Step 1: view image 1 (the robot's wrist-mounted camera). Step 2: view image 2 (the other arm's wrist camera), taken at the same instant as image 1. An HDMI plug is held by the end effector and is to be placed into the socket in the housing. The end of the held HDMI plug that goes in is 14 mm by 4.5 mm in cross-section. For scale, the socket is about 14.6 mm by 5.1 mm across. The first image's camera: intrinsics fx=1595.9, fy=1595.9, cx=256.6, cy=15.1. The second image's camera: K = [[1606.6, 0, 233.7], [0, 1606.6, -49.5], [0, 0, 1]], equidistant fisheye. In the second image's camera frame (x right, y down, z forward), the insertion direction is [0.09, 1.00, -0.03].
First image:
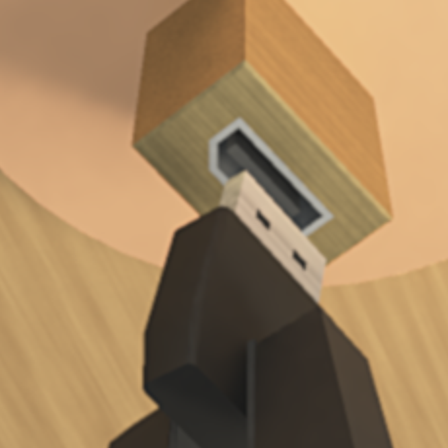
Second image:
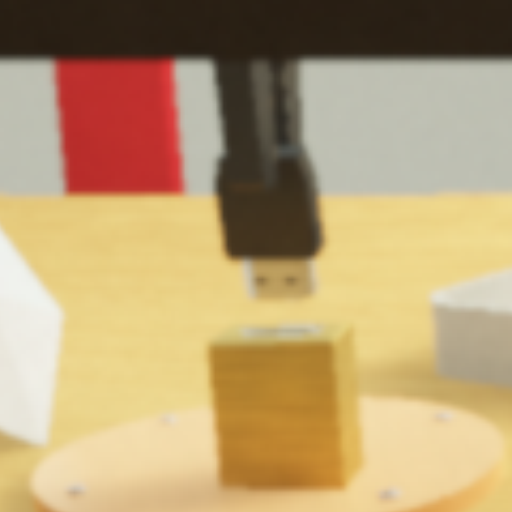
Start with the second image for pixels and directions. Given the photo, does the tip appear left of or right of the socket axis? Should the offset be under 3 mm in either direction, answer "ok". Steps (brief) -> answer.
Tip at (281, 296), socket at (280, 331)
Gap along the axis ≈ 7.1 mm
Pushed straight in, it lands at (284, 331)
Its miss has a component of 4.2 px right
Scale that way ≈ 5.05 px/mm
Offset = 4.2 / 5.05 = 0.8 mm
So: ok
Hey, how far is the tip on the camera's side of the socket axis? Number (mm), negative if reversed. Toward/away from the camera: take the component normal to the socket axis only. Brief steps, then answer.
The second image: tip at (281, 296), socket at (280, 331)
The first image: tip at (270, 223), socket at (263, 184)
Let g be the gap along the axis, d the offset away from the second image's camera, and s the offset to the right in the second image
s ≈ 0.8 mm
In the second image it looks 6.9 mm out along the axis: 0.98 g + 0.21 d = 6.9
In the first image it looks 4.1 mm out along the axis: 0.5 g - 0.72 d + 0.49 s = 4.1
Solving: g = 7.1 mm, d = -0.2 mm
So: 0.2
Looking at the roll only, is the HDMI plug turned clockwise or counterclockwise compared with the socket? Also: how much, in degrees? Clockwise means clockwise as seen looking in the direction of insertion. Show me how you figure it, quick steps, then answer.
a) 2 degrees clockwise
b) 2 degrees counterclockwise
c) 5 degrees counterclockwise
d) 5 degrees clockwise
Across its tip, its midline runs from (248, 296) to (315, 296)
Matched to the socket, that would run from (248, 297) to (315, 295)
So it's rolled about 2° clockwise
So: a
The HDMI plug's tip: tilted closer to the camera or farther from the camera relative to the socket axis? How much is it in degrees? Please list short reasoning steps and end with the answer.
If it were straight, the HDMI plug would be seen about 79° from end-on
It's seen about 68° from end-on
Its back end leans 79 - 68 = 11° closer to the camera, so its tip points farther from the camera
So: Farther, 11 degrees
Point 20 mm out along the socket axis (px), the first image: (266, 285)
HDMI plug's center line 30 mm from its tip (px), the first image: (224, 431)
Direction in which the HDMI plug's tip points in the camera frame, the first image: [0.15, -0.52, 0.84]
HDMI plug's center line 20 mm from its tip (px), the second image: (268, 202)
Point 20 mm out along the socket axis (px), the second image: (272, 232)
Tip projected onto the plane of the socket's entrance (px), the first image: (269, 189)
